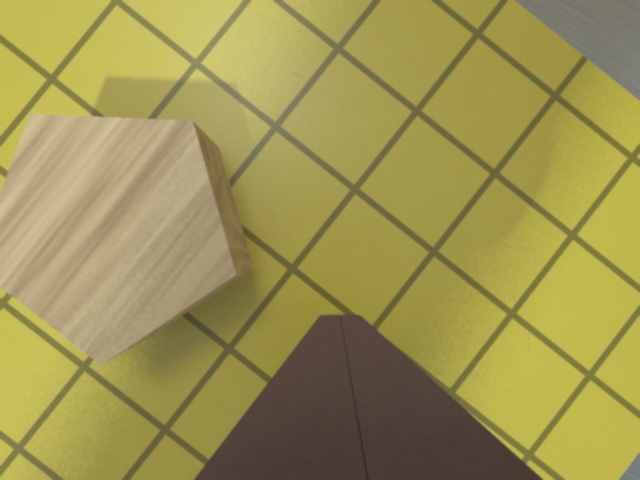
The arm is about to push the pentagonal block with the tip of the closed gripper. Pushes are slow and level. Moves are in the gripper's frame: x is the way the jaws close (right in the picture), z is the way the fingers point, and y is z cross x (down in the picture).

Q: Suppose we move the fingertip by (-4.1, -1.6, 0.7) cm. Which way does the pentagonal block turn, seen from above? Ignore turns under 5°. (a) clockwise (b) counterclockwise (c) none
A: c

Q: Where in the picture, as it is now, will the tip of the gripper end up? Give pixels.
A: (206, 263)

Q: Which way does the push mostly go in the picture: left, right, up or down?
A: left
